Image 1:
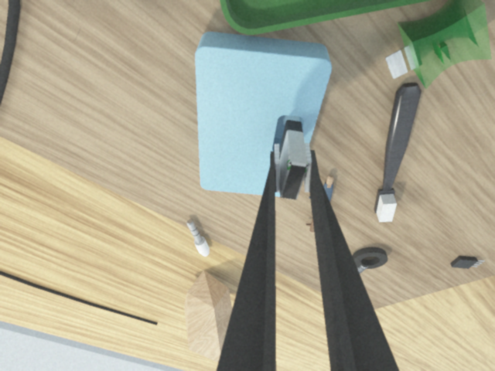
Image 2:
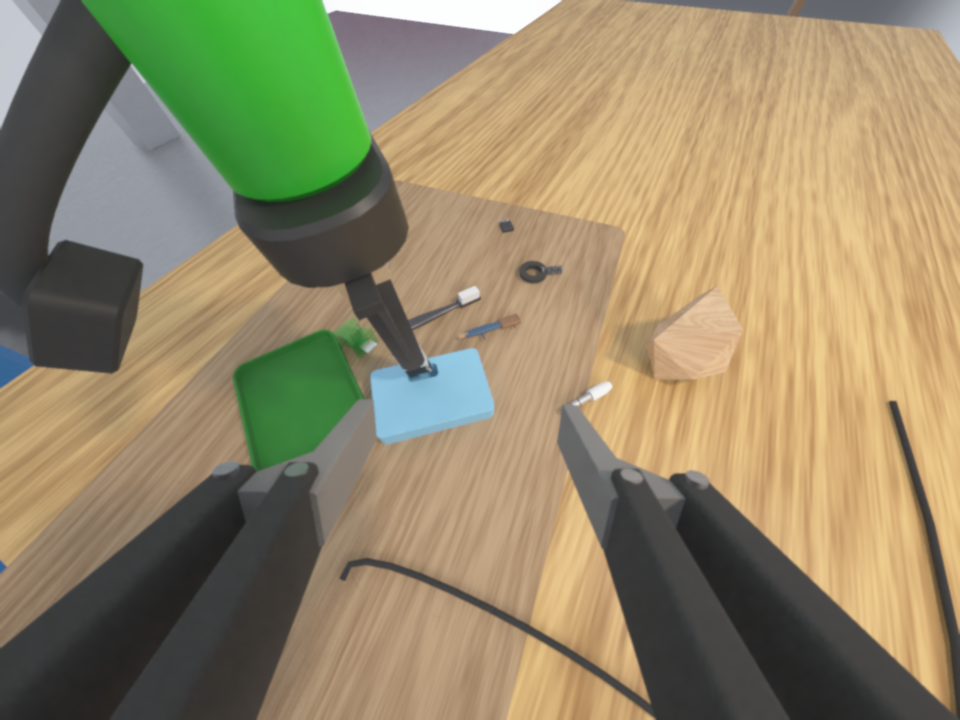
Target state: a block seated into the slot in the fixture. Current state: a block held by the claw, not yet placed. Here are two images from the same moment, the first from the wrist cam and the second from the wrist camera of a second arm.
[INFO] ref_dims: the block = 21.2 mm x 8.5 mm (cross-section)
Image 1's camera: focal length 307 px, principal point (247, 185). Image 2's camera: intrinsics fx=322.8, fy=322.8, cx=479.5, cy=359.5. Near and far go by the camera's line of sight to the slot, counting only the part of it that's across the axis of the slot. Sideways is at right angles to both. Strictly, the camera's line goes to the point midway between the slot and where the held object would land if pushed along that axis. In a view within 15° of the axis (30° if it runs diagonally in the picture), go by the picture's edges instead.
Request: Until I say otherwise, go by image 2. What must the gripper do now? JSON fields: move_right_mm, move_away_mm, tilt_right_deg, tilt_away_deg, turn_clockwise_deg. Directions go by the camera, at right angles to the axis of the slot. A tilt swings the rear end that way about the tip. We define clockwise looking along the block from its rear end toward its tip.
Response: {"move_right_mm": 1.6, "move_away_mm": -1.1, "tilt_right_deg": 8, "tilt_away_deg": 1, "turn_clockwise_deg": -3}
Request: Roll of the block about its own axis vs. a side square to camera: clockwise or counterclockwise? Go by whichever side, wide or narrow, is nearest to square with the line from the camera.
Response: Clockwise
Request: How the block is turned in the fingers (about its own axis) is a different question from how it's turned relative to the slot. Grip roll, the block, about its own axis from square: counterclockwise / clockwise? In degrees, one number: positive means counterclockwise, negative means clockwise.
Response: -12
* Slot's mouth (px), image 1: (287, 135)
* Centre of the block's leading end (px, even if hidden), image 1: (289, 136)
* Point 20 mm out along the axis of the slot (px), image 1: (288, 159)
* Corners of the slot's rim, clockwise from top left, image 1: (278, 114), (305, 117), (295, 155), (271, 152)
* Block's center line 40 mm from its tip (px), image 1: (293, 181)
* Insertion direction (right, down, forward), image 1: [0.05, -0.73, 0.68]
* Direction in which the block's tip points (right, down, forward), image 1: [0.07, -0.63, 0.77]
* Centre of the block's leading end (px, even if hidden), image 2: (419, 370)
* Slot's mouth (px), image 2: (422, 372)
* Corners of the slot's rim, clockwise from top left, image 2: (406, 369), (436, 362), (439, 375), (408, 382)
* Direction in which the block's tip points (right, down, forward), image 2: [0.15, 0.47, 0.87]
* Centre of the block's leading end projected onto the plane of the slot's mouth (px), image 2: (420, 372)
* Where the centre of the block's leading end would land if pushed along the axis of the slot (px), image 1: (289, 133)
